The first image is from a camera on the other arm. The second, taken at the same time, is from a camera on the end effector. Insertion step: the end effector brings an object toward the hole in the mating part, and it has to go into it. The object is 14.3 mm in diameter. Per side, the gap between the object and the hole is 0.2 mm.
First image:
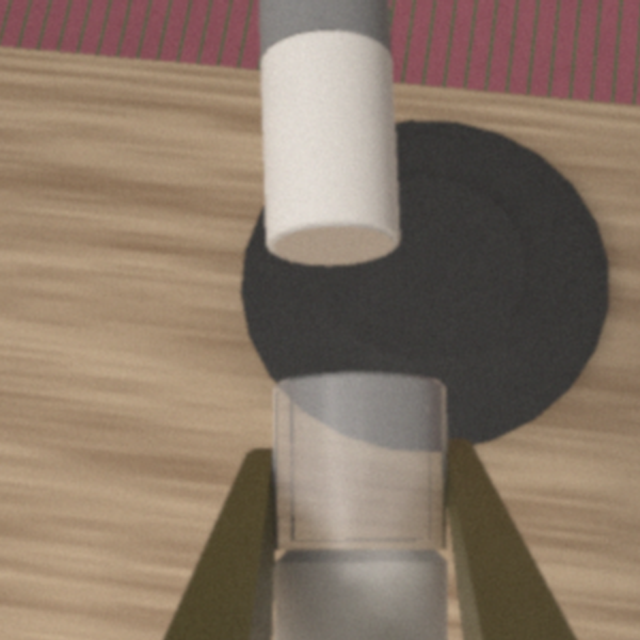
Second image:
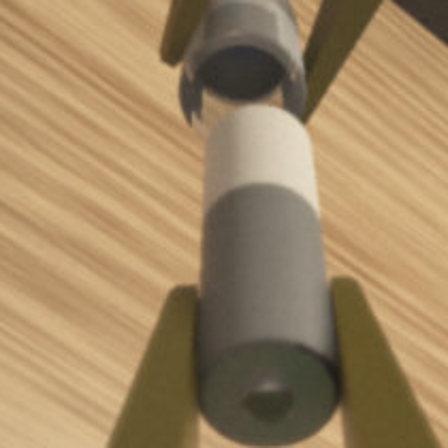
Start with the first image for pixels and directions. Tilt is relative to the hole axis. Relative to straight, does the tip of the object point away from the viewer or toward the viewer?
toward
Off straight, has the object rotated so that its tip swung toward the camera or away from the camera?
Toward the camera
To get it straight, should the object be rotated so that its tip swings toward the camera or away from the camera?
Away from the camera
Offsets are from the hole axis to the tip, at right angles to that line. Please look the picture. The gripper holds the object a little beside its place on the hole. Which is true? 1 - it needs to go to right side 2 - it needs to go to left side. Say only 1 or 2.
1
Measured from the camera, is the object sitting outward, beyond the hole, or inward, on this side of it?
Outward
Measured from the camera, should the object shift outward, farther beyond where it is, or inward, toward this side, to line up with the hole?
Inward
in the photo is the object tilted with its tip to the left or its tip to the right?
right
